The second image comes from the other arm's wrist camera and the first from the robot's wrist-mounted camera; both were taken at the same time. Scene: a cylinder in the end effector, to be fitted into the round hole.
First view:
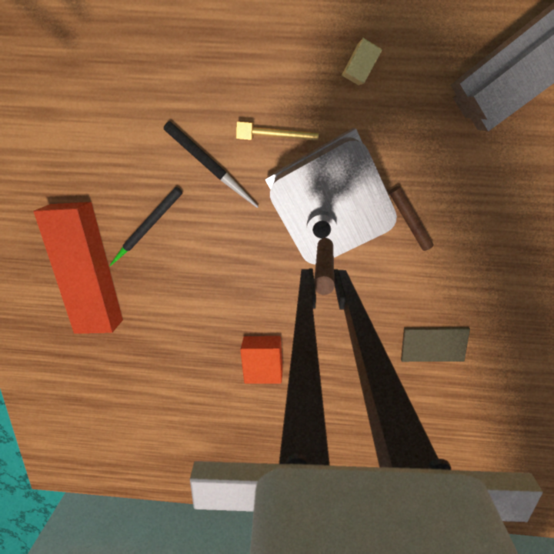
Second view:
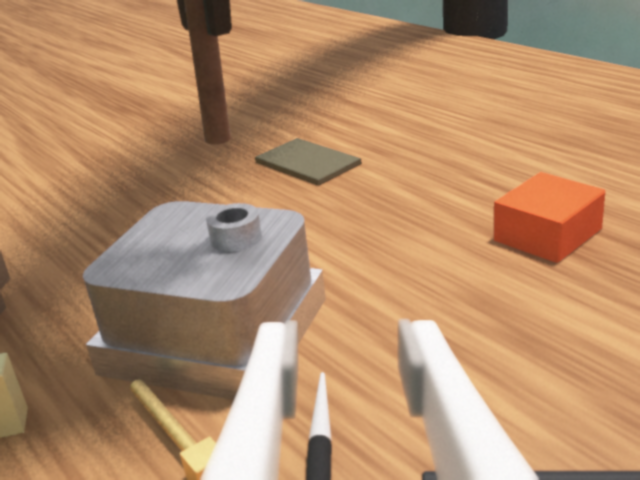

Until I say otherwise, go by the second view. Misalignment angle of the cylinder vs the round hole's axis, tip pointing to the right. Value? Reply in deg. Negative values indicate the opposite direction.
-2
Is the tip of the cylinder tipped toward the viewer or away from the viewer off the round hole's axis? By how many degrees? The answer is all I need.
3 degrees away
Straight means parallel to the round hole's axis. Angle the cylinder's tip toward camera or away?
toward
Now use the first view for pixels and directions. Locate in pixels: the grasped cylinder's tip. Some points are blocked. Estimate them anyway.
(325, 245)
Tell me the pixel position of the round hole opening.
(321, 229)
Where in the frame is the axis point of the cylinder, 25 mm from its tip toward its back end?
(324, 259)
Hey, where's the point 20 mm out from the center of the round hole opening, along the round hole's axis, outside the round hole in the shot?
(323, 238)
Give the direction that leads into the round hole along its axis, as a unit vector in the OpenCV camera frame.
[0.06, -0.41, 0.91]
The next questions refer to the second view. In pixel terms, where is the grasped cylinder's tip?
(217, 138)
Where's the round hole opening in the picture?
(232, 215)
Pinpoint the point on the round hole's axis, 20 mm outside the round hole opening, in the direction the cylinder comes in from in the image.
(224, 172)
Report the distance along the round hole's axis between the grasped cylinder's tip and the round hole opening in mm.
34.7 mm
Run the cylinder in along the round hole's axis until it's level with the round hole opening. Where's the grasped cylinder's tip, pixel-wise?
(231, 214)
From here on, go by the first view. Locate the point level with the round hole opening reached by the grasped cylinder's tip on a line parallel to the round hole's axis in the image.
(322, 229)
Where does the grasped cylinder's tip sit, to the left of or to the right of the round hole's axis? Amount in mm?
0.8 mm right
